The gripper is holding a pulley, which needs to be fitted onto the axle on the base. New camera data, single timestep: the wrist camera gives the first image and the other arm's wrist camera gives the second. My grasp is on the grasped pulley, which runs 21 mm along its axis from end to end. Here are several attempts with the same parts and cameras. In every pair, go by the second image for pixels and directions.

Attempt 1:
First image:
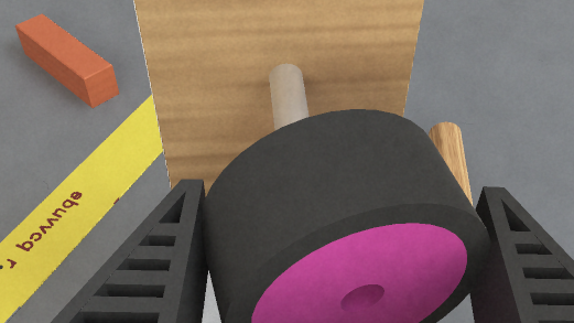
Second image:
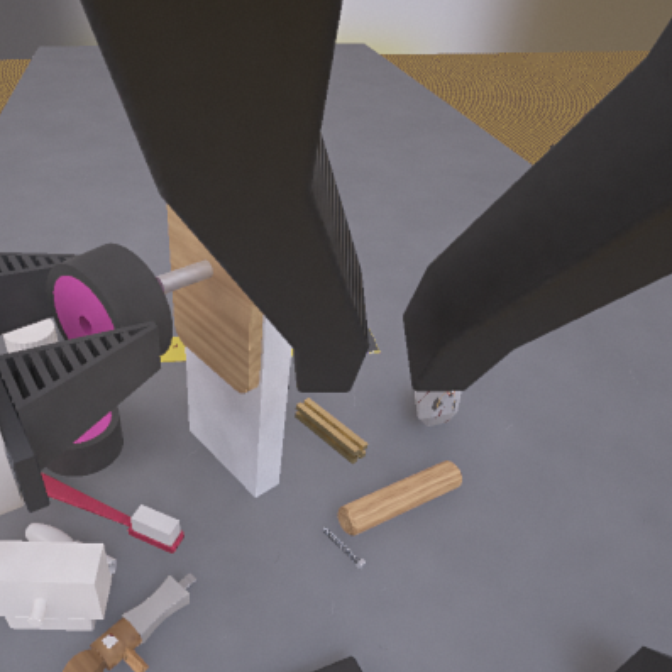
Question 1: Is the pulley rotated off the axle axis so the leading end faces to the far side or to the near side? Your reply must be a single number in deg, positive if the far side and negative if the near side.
8.8
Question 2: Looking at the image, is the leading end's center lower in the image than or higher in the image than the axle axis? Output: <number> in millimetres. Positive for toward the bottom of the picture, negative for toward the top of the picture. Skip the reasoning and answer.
2.3
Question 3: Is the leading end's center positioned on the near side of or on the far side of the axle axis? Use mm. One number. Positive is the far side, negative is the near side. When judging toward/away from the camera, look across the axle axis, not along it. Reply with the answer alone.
-2.8
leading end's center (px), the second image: x=132, y=301

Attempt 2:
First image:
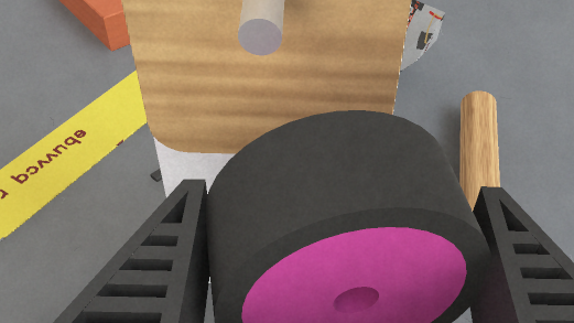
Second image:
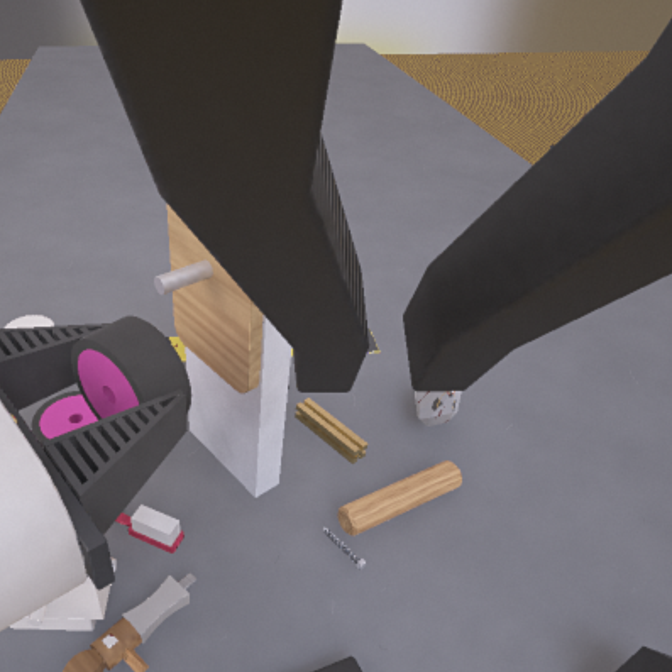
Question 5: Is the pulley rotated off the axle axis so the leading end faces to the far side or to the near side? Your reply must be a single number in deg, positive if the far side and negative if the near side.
9.1
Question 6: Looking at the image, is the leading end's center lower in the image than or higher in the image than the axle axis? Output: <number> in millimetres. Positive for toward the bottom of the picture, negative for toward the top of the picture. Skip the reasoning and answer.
29.0
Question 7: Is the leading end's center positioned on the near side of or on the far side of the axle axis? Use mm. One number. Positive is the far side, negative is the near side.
6.2
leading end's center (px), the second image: x=152, y=368
